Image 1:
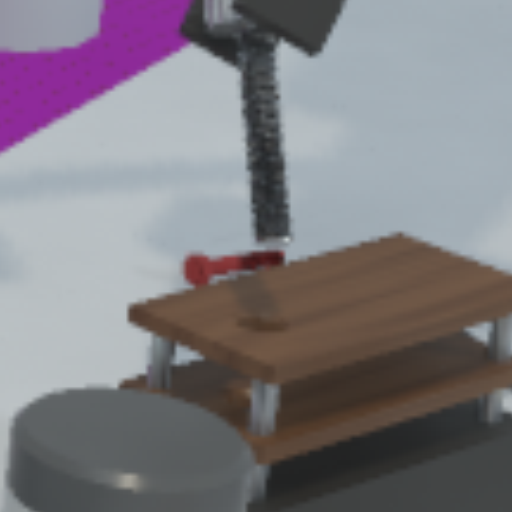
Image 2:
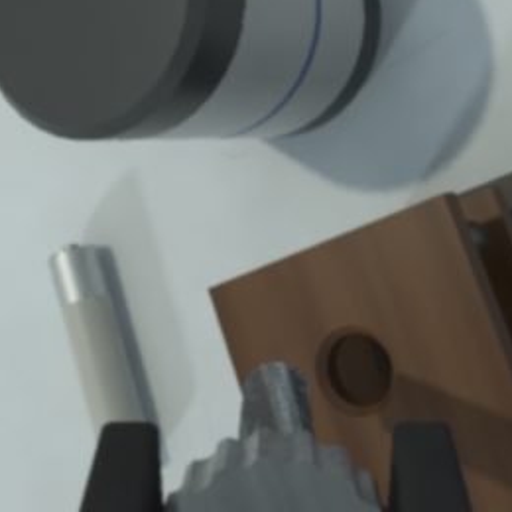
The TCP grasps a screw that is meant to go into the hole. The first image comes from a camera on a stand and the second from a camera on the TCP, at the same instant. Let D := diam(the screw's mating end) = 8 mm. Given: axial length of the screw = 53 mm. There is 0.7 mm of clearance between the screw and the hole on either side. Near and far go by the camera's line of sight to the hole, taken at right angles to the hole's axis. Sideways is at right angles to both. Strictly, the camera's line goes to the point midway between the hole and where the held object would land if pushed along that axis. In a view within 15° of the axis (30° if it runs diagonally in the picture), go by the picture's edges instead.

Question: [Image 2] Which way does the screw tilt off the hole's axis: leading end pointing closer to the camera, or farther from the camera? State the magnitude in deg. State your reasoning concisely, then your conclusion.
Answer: Leading end at (276, 394)
30 mm back along its center line: (276, 482)
If it were straight, that would be at (120, 453)
The difference has a component of 113.1 px closer to the camera
At about 8.75 px/mm, that's 113.1 / 8.75 = 12.9 mm
Its tail end leans asin(12.9 / 30) = 25° that way, so its leading end points farther from the camera
Answer: 25° farther
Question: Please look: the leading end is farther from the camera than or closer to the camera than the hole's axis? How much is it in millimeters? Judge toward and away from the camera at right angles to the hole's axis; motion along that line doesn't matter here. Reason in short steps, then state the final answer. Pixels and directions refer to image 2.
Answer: Image 2: leading end at (276, 394), hole at (355, 371)
Image 1: leading end at (273, 242), hole at (260, 321)
Let g be the gap along the axis, d the offset away from image 2's camera, and s the offset downward in image 2
s ≈ -0.9 mm
In image 2 it looks 9.6 mm out along the axis: 0.47 g + 0.88 d + 0.01 s = 9.6
In image 1 it looks 16.4 mm out along the axis: 0.93 g - 0.21 d + 0.29 s = 16.4
Solving: g = 18.2 mm, d = 1.2 mm
Answer: 1.2 mm farther
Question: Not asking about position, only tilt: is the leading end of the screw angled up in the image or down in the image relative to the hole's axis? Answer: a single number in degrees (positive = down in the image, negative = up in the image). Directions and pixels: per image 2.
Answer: -14
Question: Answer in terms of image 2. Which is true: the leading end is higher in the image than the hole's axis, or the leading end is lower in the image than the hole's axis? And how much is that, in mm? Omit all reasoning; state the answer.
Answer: 0.9 mm higher
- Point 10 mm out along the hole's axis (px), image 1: (266, 276)
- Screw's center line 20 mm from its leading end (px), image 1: (264, 146)
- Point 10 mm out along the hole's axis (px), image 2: (319, 385)
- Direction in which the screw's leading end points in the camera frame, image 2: [-0.01, 0.02, 1.00]
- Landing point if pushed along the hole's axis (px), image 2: (345, 367)
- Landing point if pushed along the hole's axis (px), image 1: (262, 324)
